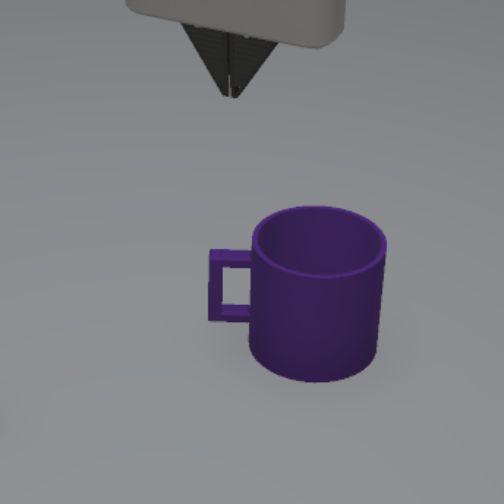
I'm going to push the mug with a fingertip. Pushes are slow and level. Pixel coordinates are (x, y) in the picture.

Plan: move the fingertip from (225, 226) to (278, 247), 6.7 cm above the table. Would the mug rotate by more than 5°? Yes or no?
No
